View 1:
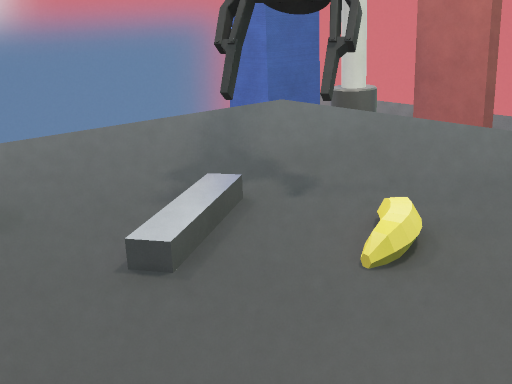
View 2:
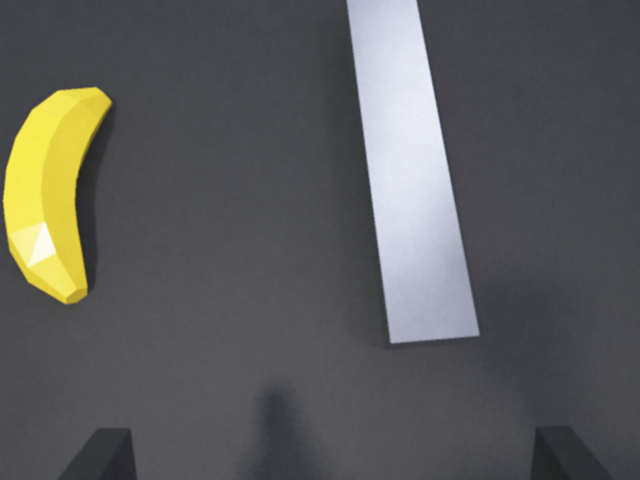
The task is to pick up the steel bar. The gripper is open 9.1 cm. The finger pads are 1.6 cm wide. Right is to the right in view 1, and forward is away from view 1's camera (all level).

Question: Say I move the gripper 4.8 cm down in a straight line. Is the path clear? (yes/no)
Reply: yes
